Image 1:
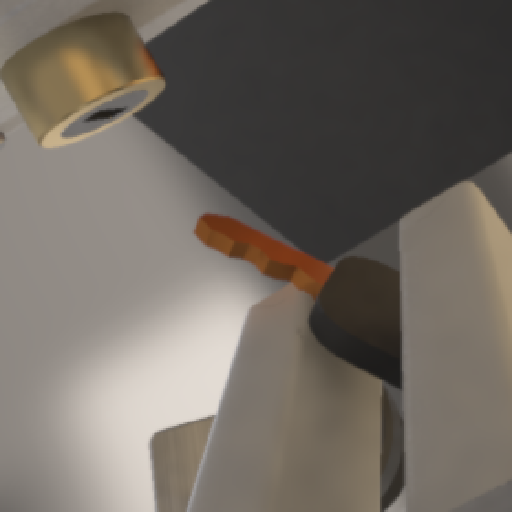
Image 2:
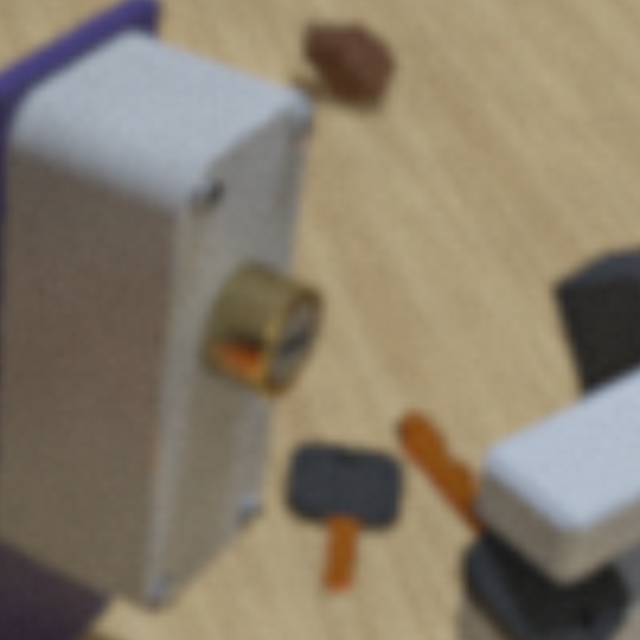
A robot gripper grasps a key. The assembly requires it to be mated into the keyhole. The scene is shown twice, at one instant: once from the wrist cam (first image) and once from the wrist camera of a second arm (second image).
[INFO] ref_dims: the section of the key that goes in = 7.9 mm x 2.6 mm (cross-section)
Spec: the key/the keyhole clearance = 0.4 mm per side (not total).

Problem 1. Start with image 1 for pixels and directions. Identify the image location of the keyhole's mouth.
(105, 113)
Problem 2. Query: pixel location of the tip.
(199, 222)
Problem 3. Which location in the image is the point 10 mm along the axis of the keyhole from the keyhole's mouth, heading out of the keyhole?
(139, 170)
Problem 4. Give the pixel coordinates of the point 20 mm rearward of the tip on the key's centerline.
(317, 281)
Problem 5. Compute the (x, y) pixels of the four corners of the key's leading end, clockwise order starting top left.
(199, 216), (205, 212), (199, 227), (193, 232)
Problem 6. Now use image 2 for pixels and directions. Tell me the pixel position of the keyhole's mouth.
(294, 343)
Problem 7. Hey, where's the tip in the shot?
(402, 415)
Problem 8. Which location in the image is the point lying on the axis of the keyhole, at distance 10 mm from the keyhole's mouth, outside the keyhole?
(348, 366)
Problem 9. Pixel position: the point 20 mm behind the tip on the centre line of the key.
(485, 513)
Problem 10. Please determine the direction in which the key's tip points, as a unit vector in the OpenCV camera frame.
[-0.64, -0.76, 0.05]
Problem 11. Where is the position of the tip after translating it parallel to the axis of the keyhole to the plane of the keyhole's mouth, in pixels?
(285, 365)
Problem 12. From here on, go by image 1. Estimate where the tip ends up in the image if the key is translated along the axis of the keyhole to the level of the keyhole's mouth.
(129, 102)
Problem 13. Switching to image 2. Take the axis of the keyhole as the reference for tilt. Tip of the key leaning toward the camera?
Yes
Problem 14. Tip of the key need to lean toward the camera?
No
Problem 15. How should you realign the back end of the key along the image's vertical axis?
Tilt it up
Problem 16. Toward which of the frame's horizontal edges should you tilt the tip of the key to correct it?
Toward the bottom edge
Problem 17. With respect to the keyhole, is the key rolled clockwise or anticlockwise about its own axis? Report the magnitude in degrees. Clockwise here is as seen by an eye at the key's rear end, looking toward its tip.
Unclear from this view: probably between 4 deg clockwise and 26 deg anticlockwise. I'd look again from closer, or from another side.
